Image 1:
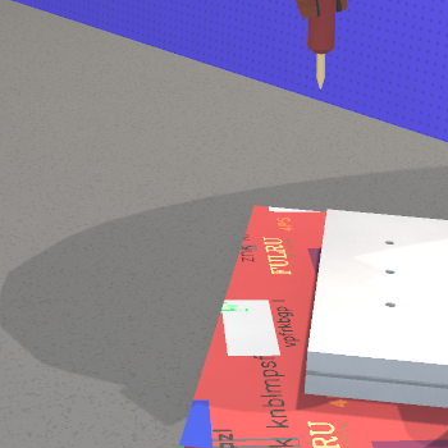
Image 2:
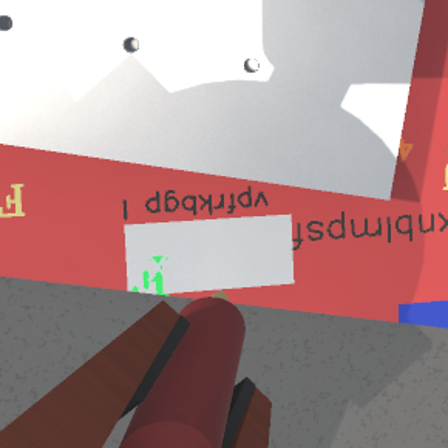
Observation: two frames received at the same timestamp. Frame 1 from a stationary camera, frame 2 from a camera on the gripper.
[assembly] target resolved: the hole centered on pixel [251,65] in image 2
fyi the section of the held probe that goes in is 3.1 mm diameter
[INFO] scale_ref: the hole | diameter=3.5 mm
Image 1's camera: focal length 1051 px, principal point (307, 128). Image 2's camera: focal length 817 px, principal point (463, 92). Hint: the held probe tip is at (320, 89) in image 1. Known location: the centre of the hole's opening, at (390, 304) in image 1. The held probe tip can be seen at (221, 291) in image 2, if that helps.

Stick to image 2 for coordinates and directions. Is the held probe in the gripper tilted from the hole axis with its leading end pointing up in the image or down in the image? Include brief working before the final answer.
Leading end at (221, 291)
30 mm back along its center line: (194, 376)
If it were straight, that would be at (196, 362)
The difference has a component of 13.7 px down in the image
At about 7.89 px/mm, that's 13.7 / 7.89 = 1.7 mm
Its tail end leans asin(1.7 / 30) = 3° that way, so its leading end points up in the image
Answer: up
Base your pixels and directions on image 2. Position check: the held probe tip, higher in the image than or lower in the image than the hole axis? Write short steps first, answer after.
Leading end at (221, 291), hole at (251, 65)
Gap along the axis ≈ 87.2 mm
Pushed straight in, it lands at (256, 195)
Its miss has a component of 130.3 px down in the image
Scale that way ≈ 3.78 px/mm
Offset = 130.3 / 3.78 = 34.5 mm
Answer: lower
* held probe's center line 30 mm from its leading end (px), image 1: (321, 7)
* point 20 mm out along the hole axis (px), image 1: (395, 258)
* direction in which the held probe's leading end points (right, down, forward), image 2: [-0.18, -0.11, 0.98]
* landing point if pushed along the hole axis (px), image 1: (303, 304)
